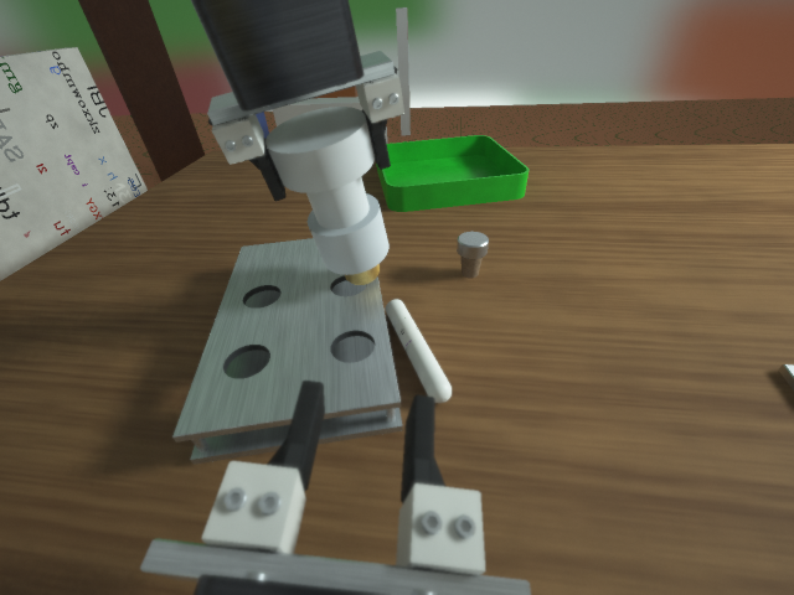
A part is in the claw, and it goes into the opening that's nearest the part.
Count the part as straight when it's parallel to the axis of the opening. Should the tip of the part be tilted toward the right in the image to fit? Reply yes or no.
no
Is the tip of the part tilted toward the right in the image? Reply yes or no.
yes
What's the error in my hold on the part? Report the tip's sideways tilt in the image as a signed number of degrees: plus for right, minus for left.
8°
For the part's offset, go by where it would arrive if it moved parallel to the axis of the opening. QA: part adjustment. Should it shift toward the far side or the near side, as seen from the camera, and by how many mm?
Near side, 6.8 mm
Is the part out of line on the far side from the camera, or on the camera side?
On the far side from the camera, 6.8 mm.
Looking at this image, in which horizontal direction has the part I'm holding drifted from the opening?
To the right.
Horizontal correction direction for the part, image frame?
left
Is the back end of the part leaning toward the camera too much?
Yes
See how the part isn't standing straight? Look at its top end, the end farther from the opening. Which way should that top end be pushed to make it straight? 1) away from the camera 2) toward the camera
1
